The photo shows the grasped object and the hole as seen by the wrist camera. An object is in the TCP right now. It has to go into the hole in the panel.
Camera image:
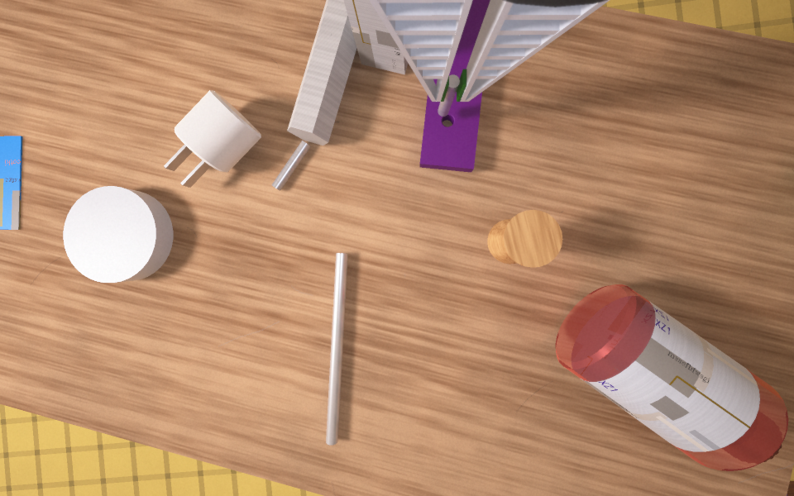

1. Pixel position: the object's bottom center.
[443, 111]
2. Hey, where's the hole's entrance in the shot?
[448, 120]
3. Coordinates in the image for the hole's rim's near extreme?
[446, 126]
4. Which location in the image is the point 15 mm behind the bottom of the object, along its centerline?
[447, 97]
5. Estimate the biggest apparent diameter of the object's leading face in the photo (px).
11
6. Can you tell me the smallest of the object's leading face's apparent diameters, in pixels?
11
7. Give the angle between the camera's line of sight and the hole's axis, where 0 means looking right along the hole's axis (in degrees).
22
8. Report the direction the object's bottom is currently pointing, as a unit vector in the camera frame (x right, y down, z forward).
[0.00, 0.01, 1.00]
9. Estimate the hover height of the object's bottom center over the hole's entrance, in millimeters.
7.3
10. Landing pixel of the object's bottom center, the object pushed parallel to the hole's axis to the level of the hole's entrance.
[442, 117]
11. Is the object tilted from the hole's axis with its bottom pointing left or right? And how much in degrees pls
3° left
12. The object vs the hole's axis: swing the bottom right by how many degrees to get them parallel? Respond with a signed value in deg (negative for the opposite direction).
+3
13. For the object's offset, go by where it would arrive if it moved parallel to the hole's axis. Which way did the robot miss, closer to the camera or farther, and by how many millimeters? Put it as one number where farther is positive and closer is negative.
+1.1 mm
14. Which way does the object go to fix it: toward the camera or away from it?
Toward the camera, 1.1 mm.
